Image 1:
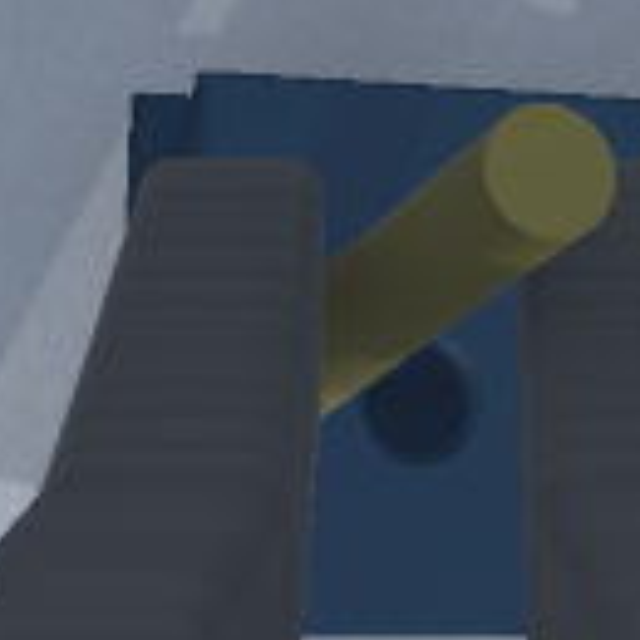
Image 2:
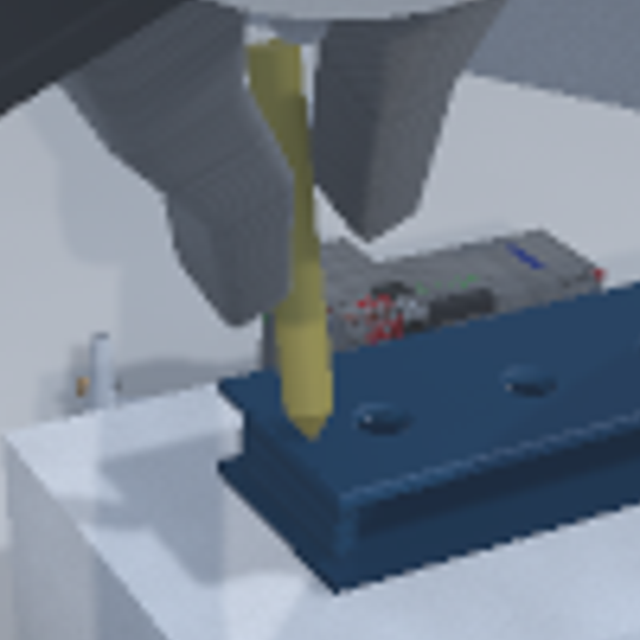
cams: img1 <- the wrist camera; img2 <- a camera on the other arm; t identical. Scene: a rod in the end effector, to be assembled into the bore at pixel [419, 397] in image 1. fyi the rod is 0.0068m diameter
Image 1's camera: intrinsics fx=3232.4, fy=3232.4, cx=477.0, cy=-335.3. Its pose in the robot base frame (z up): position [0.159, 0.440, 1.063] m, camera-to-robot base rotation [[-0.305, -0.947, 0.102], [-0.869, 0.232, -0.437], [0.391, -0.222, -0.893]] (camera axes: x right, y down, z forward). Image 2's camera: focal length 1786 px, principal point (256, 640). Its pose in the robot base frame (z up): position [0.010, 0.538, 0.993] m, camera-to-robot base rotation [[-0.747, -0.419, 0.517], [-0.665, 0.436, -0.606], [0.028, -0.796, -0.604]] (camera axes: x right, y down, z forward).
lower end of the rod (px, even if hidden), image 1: (254, 395)
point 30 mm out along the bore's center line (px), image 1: (624, 387)
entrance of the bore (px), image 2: (381, 419)
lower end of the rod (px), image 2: (311, 435)
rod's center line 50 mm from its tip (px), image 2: (273, 56)
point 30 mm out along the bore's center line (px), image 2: (397, 214)
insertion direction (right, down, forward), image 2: [-0.03, 0.80, 0.60]
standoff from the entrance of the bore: 0 mm
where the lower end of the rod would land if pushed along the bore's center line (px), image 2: (311, 437)
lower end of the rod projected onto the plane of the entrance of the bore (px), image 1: (253, 395)

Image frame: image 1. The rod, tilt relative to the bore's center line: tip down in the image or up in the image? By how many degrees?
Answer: down, 11°

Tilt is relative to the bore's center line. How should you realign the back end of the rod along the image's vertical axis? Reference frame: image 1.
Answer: Tilt it down

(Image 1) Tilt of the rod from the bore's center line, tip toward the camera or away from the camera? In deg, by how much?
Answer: away, 2°

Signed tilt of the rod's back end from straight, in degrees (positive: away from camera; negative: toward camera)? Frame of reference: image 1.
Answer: -2°

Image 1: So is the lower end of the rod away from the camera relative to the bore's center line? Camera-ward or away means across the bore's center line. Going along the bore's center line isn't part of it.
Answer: no

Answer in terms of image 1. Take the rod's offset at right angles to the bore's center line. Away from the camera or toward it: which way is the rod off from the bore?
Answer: toward

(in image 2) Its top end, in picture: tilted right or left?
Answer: left

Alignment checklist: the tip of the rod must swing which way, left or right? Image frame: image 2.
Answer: left

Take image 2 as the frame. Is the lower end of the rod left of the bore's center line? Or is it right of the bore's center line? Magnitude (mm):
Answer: left, 9 mm

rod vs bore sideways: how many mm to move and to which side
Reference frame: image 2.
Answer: 9 mm, right
